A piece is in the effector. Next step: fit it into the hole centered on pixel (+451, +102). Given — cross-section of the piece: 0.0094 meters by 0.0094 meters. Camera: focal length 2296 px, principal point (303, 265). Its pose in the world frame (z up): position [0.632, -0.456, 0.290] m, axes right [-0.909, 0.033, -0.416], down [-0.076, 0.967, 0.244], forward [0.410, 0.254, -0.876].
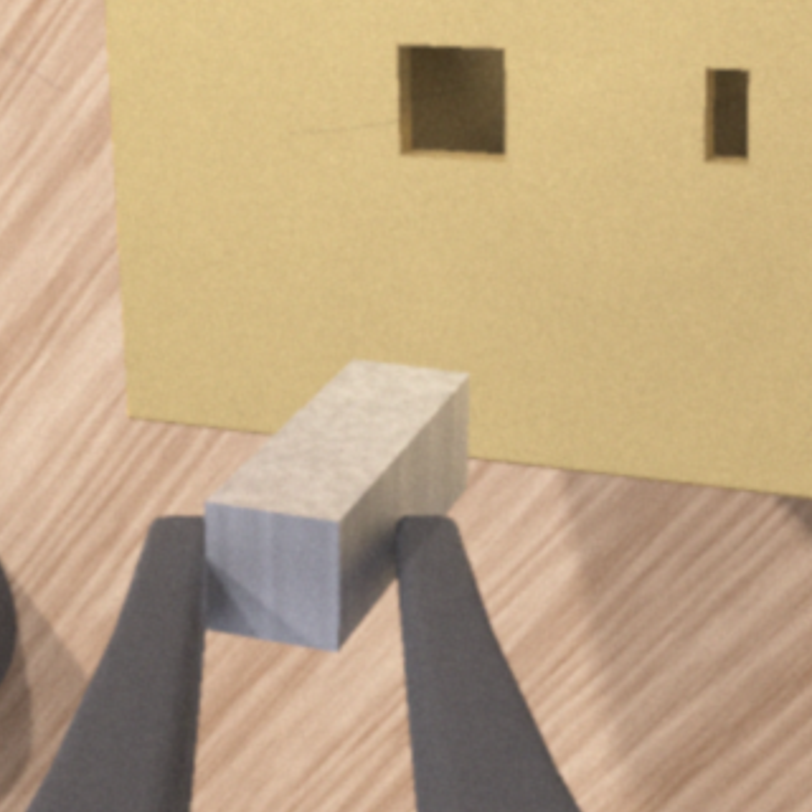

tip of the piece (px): (410, 423)
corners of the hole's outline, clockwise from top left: (396, 43), (505, 48), (506, 162), (399, 156)
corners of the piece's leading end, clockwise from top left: (353, 359), (469, 373), (467, 487), (352, 471)
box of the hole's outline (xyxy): [396, 43, 506, 162]
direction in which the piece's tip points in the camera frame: [0.35, -0.28, 0.89]
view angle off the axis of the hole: 24 degrees
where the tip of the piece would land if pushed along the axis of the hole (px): (513, 339)
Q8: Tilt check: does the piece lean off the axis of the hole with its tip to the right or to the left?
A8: left
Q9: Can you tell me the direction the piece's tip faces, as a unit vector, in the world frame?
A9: [0.07, -0.03, -1.00]
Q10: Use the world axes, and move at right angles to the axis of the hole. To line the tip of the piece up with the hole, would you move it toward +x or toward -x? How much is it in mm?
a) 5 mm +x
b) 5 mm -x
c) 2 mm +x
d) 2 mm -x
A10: a
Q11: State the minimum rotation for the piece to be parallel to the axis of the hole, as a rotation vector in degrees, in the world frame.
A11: [2, 4, 0]
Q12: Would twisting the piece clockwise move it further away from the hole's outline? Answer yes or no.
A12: Yes
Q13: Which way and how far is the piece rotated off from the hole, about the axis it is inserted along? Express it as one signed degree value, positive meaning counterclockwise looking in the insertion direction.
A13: -3°
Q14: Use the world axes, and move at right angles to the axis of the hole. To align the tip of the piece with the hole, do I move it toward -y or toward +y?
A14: -y
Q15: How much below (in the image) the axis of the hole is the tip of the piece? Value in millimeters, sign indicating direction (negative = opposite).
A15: 20
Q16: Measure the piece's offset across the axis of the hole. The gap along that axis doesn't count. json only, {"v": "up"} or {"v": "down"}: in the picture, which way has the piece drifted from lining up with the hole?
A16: {"v": "down"}
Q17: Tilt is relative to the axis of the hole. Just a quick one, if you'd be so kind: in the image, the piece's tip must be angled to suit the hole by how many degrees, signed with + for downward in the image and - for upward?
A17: +2°
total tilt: 4 degrees
